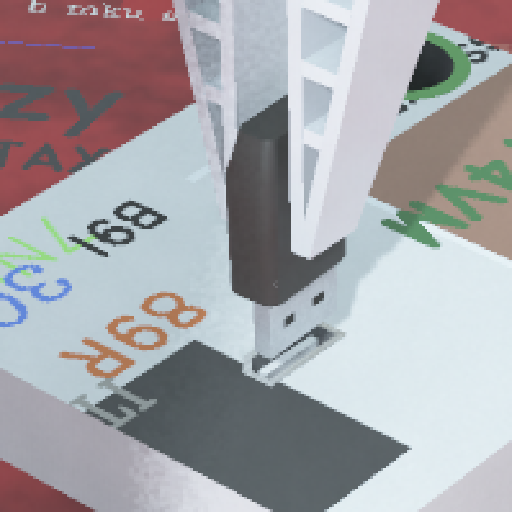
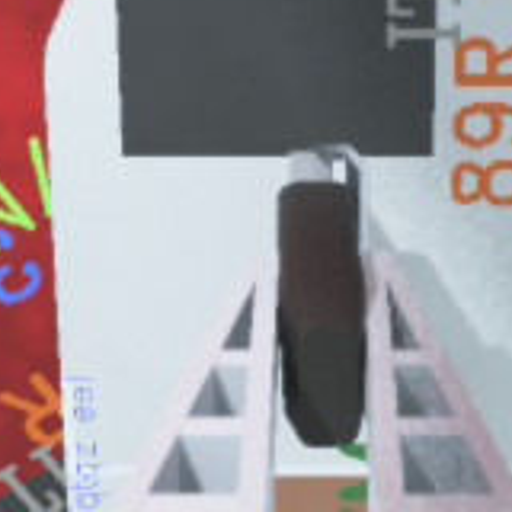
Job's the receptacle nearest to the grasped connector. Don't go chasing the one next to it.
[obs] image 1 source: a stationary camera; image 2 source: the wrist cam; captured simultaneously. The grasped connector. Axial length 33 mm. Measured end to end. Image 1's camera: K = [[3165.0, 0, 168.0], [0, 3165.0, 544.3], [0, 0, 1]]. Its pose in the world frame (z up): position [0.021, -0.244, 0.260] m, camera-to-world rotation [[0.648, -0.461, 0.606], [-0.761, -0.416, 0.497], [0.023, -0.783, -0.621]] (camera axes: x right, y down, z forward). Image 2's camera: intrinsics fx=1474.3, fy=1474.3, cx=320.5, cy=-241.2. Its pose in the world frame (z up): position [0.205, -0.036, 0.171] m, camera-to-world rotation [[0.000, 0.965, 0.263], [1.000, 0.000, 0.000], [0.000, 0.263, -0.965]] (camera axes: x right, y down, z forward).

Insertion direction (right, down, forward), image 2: [0.00, -0.26, 0.96]
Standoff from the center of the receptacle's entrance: 7.1 mm
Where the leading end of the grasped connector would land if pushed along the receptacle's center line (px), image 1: [288, 374]
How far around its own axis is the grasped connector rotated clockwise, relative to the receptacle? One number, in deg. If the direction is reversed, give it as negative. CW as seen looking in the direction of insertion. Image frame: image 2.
0
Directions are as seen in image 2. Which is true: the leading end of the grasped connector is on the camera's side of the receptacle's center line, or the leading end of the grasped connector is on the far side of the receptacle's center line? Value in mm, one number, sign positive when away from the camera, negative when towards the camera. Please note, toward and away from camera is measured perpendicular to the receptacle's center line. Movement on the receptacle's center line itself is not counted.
-4.5
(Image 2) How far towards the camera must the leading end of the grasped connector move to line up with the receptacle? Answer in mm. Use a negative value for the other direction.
-4.5
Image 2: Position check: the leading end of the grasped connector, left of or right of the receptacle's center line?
Left
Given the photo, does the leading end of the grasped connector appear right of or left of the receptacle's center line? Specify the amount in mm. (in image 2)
3.5 mm left
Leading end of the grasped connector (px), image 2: [309, 207]
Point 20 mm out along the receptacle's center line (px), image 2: [341, 311]
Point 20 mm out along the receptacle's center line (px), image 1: [296, 224]
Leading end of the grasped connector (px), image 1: [291, 330]
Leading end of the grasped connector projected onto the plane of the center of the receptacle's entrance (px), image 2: [309, 173]
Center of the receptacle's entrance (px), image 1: [289, 350]
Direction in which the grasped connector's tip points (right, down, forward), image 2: [-0.06, -0.22, 0.97]
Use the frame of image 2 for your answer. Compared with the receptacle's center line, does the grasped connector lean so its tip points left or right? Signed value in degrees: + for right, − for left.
-4
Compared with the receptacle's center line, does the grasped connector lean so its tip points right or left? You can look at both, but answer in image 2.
Left
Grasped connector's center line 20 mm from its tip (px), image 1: [286, 201]
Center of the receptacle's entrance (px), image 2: [339, 207]
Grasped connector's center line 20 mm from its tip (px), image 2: [320, 308]
